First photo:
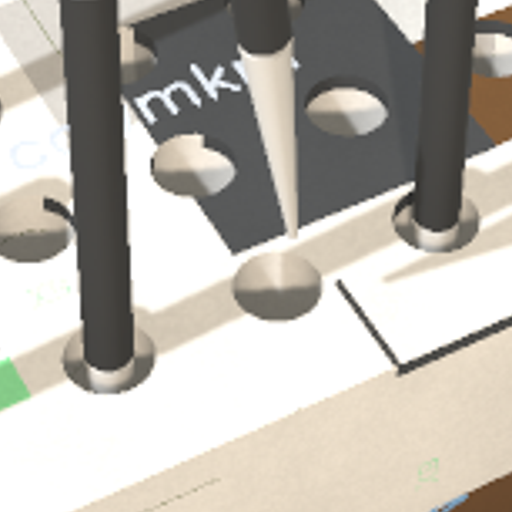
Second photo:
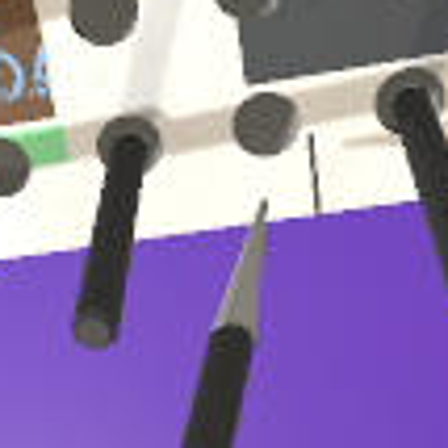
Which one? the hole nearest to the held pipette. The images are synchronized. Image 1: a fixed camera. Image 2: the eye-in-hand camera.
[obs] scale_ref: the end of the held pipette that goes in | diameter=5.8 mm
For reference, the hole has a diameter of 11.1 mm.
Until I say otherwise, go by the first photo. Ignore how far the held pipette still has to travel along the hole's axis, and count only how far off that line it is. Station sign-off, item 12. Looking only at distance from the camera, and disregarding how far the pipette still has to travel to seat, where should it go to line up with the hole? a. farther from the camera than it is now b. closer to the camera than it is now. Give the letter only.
a
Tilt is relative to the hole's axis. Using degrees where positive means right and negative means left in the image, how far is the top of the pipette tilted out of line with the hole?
-5°
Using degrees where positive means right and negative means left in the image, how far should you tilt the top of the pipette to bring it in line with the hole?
5°
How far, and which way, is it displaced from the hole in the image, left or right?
1.8 mm right
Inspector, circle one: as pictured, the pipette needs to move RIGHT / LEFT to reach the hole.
Left
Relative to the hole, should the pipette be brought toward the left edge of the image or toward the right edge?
It should be brought toward the left edge.
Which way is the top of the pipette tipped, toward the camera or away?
toward
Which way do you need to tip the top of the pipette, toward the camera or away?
away
